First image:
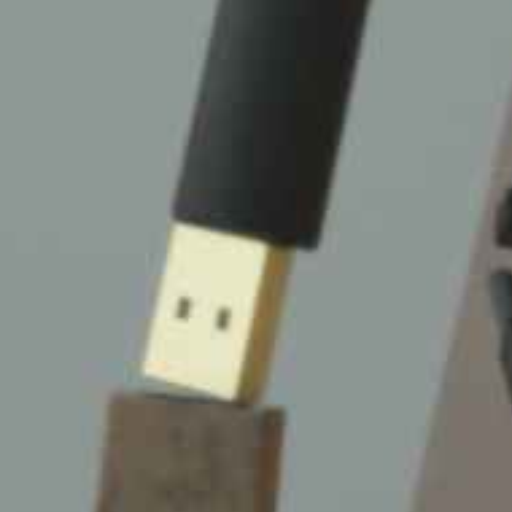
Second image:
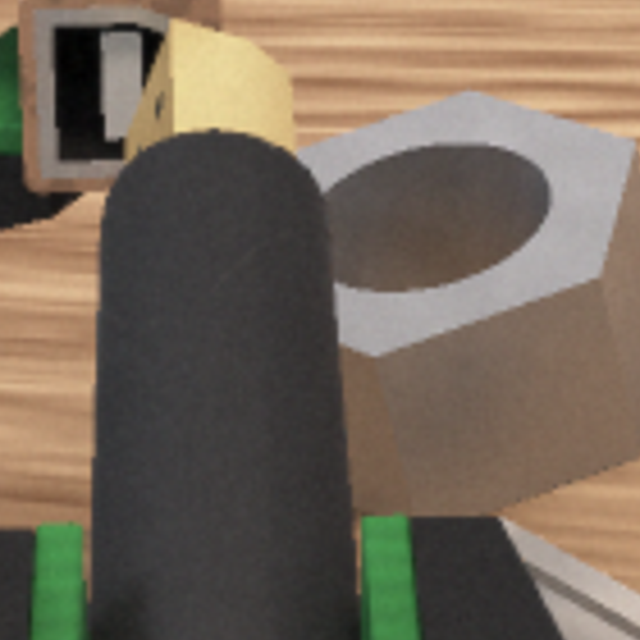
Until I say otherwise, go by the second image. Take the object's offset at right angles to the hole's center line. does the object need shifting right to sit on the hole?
no
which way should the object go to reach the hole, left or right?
left
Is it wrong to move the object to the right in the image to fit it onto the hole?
Yes
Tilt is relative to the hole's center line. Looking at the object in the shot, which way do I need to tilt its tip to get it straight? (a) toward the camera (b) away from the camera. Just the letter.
b
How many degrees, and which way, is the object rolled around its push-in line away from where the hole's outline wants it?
20° clockwise.
